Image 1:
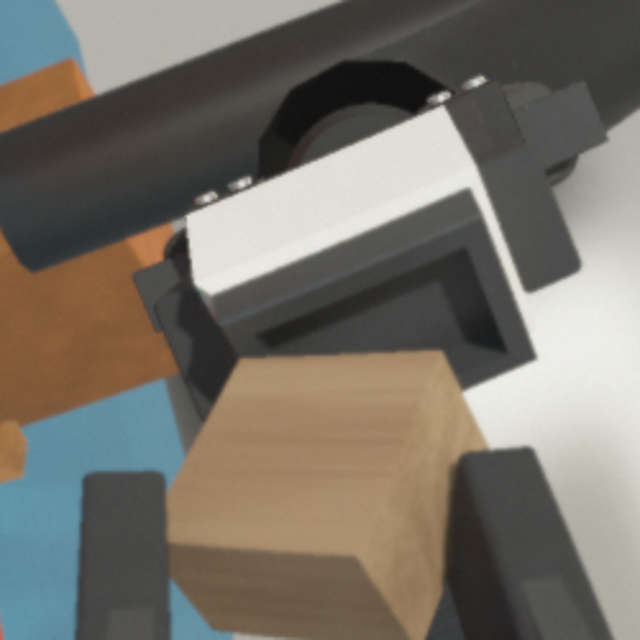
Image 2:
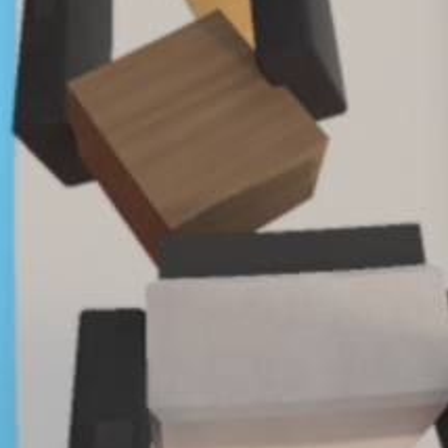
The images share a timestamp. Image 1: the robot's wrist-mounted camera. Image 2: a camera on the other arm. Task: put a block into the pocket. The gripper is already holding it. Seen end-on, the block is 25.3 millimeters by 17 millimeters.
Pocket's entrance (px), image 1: (385, 346)
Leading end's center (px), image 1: (365, 406)
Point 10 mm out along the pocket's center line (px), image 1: (402, 399)
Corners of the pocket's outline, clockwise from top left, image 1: (253, 334), (465, 246), (508, 354), (309, 436)
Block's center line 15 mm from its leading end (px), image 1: (318, 511)
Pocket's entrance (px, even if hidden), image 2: (282, 268)
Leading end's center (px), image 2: (247, 213)
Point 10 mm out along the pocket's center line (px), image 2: (276, 202)
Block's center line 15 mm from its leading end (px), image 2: (186, 134)
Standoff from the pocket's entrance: 8.4 mm
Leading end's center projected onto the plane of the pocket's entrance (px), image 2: (251, 269)
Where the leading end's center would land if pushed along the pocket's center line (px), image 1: (352, 360)

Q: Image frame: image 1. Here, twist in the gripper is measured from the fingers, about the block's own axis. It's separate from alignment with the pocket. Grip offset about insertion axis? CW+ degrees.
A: -29°

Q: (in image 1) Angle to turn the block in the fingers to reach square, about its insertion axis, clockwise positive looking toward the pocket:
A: +29°

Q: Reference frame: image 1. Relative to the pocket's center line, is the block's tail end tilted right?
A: No

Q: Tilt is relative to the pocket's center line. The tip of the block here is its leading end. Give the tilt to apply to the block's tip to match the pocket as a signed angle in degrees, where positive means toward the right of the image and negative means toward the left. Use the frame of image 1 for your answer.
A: -31°

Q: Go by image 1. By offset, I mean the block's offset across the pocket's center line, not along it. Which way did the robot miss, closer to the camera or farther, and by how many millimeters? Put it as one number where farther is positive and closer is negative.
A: +0.7 mm

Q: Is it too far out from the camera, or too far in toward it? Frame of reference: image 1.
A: Too far out from the camera, 0.7 mm.

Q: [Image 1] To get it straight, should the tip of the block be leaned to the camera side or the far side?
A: Lean it 5° to the far side.

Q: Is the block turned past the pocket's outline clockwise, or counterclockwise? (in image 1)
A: counterclockwise

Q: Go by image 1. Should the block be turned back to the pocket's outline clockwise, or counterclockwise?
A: clockwise

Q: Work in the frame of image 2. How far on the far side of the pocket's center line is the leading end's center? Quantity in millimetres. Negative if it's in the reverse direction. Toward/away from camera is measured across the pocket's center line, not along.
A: -0.6
